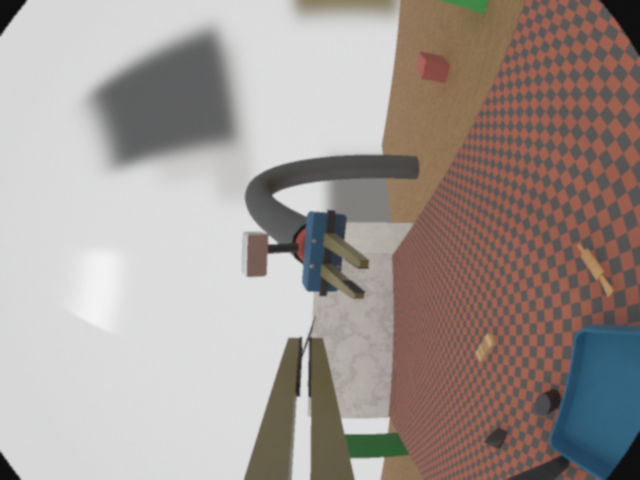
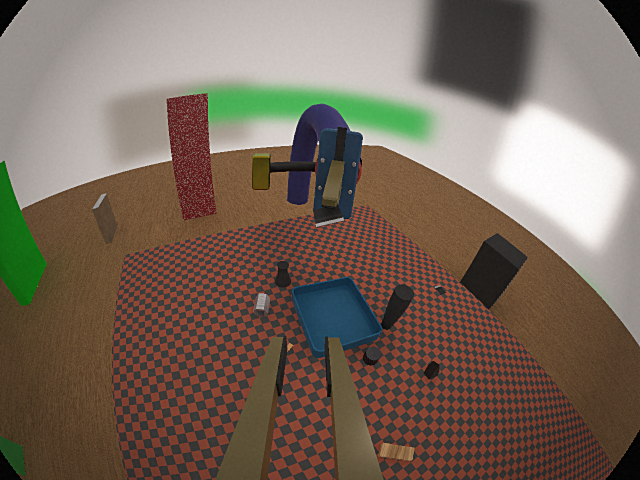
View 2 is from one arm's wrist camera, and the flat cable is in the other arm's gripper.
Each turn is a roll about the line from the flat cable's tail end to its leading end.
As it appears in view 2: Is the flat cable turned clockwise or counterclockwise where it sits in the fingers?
Counterclockwise
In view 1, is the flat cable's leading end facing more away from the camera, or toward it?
Away
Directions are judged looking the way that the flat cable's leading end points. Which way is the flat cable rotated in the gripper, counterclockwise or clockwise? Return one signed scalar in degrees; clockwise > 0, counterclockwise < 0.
18
